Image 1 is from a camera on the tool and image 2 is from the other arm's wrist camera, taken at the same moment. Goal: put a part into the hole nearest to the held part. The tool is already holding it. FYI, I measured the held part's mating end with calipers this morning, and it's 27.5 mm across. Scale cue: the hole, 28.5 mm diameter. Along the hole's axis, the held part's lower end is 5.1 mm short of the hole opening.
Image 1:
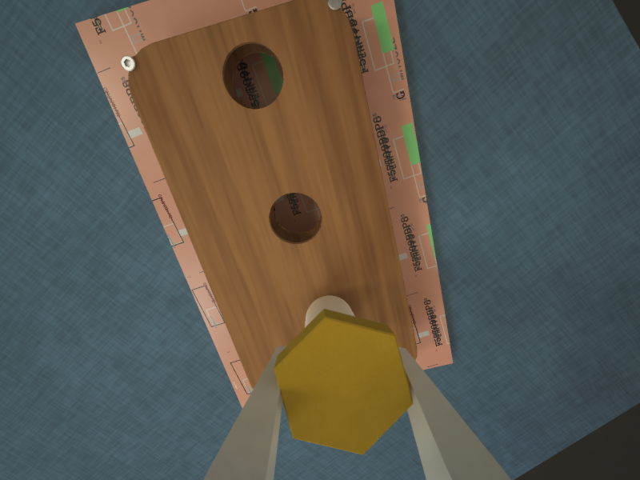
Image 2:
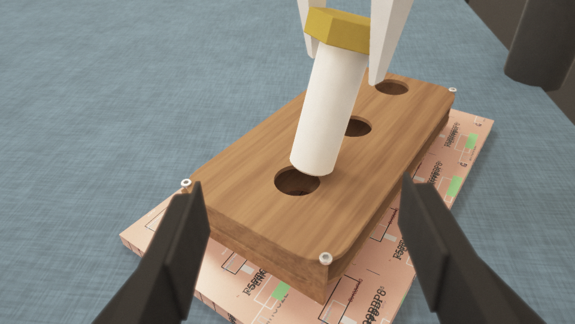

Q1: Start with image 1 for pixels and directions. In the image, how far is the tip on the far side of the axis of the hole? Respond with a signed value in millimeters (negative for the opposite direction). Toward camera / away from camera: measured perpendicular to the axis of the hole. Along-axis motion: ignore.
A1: -10.9

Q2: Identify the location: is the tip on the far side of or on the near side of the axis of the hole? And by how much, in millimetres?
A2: 10.9 mm to the near side

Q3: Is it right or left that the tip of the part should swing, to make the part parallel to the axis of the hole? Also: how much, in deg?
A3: 2 deg right

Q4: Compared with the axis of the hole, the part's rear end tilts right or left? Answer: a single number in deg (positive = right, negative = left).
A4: 2

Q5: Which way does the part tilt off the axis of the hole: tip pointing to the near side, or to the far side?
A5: far side

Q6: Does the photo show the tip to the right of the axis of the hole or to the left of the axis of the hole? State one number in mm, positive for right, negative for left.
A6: 0.8
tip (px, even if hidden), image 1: x=329, y=318
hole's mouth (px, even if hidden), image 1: x=328, y=329
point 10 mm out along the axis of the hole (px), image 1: x=329, y=339
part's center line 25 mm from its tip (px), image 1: x=331, y=330
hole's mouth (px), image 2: x=297, y=179
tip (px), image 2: x=310, y=165
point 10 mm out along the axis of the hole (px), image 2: x=297, y=167
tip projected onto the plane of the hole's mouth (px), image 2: x=310, y=172
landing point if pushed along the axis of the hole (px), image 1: x=329, y=313
